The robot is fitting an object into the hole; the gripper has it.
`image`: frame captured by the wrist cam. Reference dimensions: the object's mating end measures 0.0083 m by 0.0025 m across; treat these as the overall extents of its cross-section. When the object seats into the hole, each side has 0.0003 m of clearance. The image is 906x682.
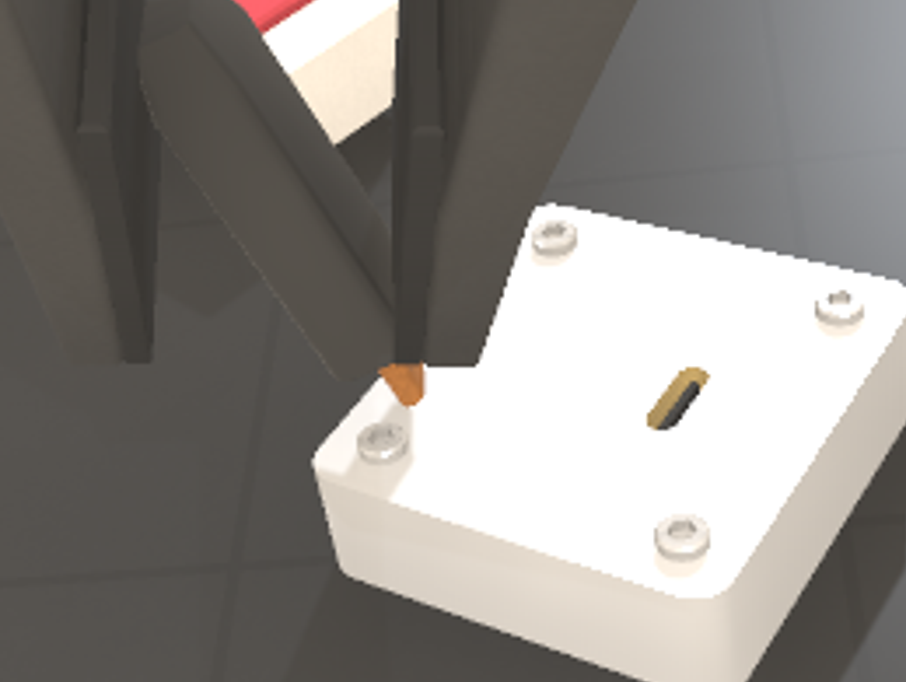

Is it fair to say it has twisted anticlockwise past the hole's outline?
Yes

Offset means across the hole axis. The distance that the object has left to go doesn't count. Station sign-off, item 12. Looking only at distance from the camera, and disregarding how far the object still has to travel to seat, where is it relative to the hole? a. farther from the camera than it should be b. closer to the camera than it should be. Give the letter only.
a

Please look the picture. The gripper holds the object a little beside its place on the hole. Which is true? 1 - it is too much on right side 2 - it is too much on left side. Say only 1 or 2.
2

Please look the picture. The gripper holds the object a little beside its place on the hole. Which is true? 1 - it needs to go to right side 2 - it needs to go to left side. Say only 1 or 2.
1

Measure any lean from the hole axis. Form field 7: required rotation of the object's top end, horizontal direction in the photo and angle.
Right, 18°
